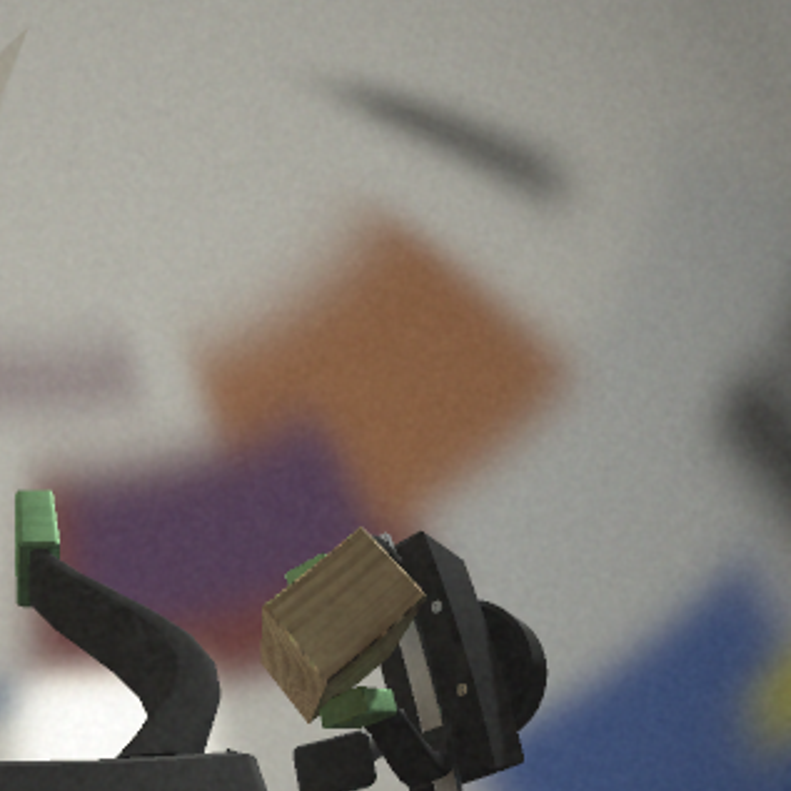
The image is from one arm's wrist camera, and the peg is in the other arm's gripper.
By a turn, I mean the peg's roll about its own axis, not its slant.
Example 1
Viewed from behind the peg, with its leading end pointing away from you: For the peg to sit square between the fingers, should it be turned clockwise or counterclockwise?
counterclockwise
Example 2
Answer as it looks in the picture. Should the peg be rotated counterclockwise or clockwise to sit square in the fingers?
clockwise
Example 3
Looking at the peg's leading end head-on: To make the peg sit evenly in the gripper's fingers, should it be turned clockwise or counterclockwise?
clockwise
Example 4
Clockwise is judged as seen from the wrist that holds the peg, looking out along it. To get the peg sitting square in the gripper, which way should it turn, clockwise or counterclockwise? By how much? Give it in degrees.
counterclockwise, 25°
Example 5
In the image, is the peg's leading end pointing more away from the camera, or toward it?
toward
